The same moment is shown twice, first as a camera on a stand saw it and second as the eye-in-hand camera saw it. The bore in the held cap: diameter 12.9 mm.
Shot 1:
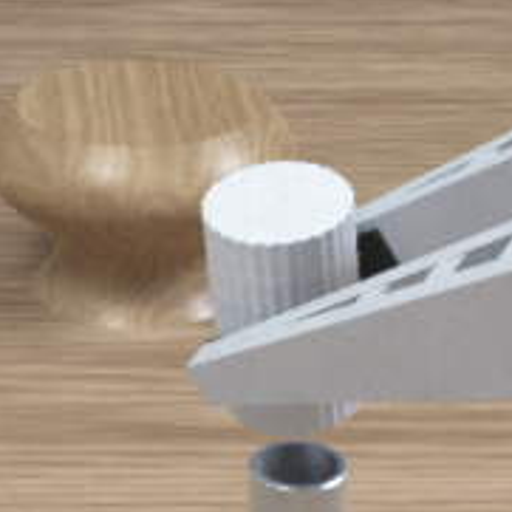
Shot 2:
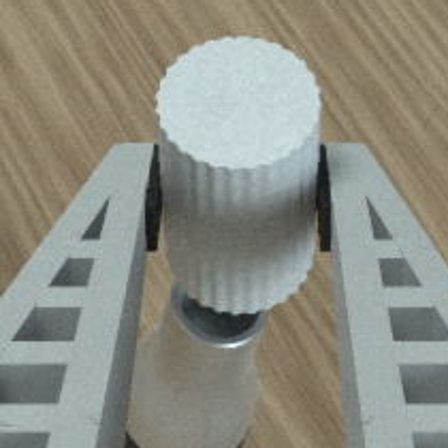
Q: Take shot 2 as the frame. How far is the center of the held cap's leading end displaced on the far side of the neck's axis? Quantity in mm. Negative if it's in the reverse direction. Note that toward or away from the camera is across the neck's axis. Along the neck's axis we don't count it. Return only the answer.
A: 1.2

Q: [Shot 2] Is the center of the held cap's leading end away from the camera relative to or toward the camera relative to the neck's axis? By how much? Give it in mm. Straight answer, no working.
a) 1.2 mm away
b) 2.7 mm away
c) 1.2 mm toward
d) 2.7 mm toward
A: a

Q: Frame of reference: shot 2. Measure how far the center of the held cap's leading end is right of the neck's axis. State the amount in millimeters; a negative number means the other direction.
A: 0.1

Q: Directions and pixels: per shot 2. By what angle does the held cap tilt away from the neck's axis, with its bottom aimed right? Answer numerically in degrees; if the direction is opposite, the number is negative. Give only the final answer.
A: 11

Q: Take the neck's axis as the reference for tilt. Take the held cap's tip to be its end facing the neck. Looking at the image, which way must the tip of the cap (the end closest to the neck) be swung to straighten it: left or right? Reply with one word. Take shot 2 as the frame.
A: left

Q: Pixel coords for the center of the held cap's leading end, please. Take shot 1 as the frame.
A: (294, 390)

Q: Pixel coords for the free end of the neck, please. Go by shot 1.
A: (298, 463)

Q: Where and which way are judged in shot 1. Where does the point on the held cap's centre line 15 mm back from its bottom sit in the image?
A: (284, 285)

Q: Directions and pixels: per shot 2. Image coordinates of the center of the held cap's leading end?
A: (240, 246)

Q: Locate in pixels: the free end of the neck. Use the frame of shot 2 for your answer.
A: (220, 299)

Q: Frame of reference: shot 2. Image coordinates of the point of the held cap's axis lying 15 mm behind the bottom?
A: (239, 166)

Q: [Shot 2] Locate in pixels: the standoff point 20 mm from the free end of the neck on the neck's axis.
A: (254, 200)

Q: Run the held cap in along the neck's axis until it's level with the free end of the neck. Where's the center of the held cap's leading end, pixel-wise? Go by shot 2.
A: (224, 290)

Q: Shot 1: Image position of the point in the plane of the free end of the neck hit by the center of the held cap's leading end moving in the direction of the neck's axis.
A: (291, 459)

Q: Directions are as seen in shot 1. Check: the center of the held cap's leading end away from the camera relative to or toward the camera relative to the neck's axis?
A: away

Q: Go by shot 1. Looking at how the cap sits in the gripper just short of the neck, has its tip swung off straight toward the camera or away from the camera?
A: Its tip has swung 10° away from the camera.
